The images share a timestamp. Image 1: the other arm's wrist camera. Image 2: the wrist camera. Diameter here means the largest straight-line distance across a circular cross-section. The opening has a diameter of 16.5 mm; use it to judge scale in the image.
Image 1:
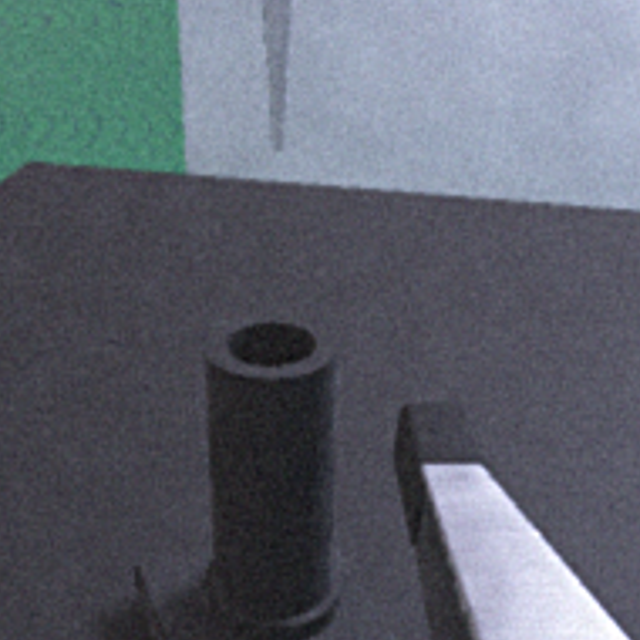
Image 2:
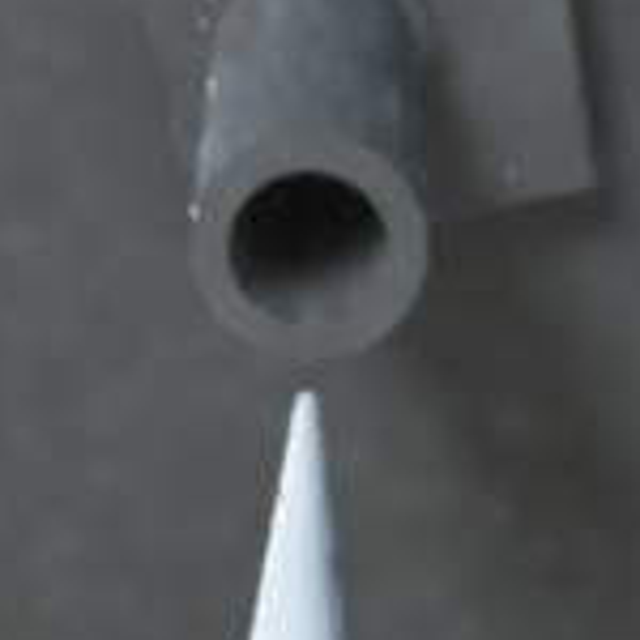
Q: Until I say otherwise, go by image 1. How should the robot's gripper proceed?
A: It's lined up and straight, so push it straight in.
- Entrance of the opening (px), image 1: (271, 343)
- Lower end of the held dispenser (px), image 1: (278, 150)
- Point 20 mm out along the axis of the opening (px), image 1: (270, 240)
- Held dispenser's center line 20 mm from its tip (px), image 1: (278, 22)
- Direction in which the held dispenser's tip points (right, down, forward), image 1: [0.04, 0.86, 0.50]
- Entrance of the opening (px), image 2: (308, 250)
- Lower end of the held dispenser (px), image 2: (308, 401)
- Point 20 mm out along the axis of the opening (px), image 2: (305, 336)
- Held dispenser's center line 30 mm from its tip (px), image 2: (301, 573)
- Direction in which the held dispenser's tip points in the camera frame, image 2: [0.00, -0.63, 0.77]
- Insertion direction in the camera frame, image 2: [0.00, -0.63, 0.77]
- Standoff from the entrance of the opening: 36 mm
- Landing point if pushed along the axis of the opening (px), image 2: (313, 238)
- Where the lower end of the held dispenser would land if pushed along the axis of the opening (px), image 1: (278, 344)
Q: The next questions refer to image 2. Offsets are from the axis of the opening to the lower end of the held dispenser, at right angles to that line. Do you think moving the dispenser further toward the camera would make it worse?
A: Yes
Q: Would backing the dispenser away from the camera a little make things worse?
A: No
